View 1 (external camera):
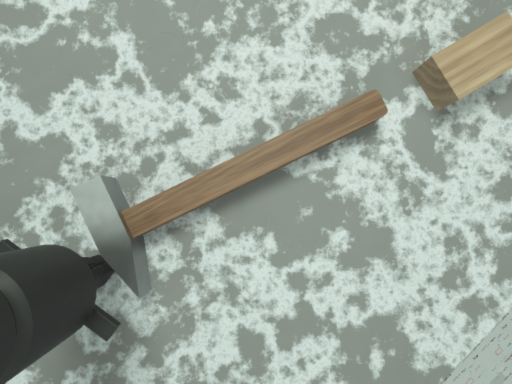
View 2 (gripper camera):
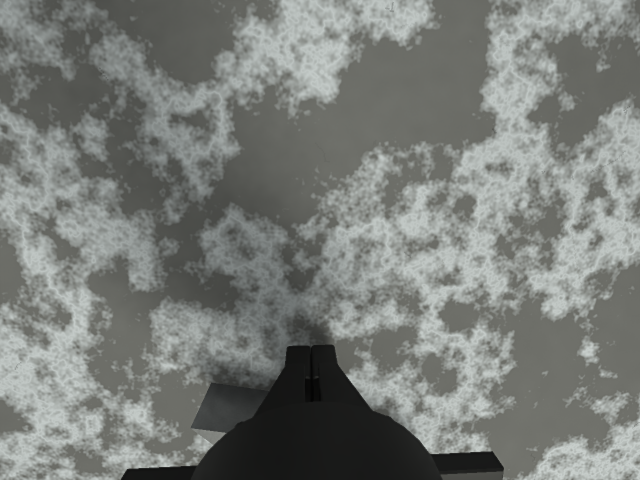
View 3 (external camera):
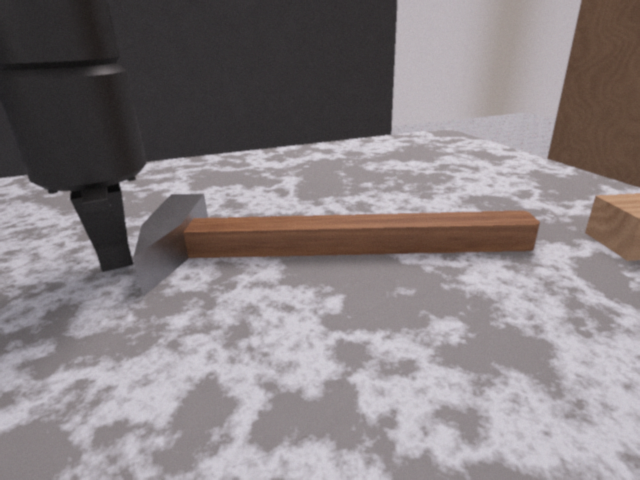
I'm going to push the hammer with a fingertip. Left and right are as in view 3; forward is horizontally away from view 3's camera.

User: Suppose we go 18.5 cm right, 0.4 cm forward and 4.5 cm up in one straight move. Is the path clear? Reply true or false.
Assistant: false
